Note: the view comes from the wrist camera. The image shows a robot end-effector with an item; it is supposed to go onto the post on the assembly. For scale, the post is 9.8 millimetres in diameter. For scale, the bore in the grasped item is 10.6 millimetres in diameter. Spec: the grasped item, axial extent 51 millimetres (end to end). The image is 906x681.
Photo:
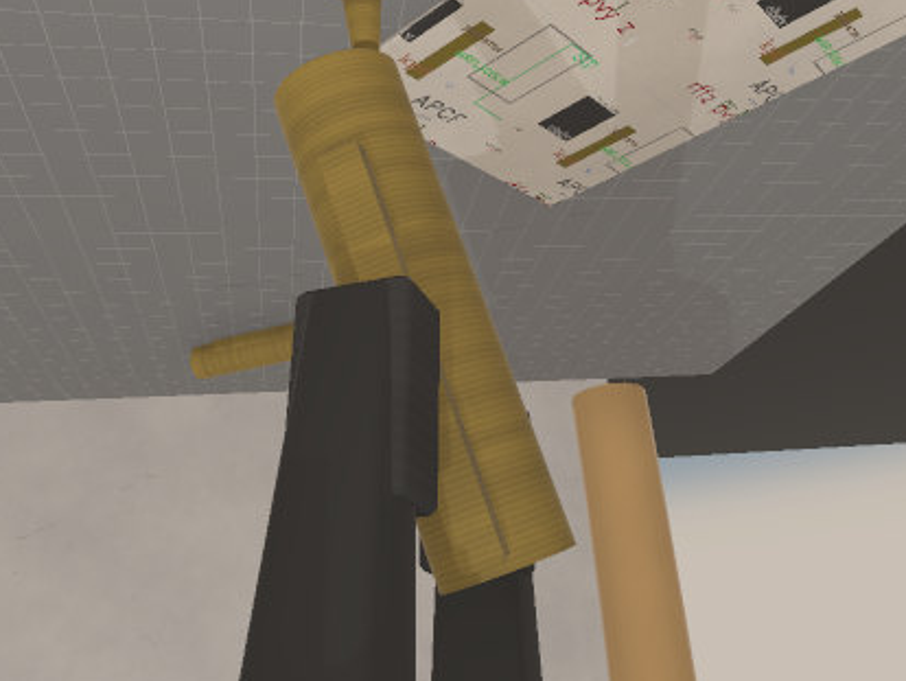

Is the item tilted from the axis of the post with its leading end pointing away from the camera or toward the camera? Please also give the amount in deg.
7 degrees toward
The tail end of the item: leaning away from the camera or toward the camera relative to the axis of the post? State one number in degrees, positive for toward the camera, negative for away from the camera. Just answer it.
-7
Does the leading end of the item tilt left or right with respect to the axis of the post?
Left
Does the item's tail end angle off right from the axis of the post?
Yes
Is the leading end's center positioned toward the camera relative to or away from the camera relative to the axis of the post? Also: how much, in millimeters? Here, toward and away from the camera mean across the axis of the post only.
1.3 mm away
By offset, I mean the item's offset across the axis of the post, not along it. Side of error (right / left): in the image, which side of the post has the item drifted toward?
Left
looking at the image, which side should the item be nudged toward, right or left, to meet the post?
right
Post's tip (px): (365, 49)
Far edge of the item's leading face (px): (337, 116)
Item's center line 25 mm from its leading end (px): (414, 306)
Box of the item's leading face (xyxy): [273, 46, 396, 120]
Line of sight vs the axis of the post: 51 degrees
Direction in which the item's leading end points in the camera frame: [-0.34, -0.92, 0.21]
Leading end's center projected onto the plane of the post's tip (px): (333, 58)
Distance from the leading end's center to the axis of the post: 3.6 mm
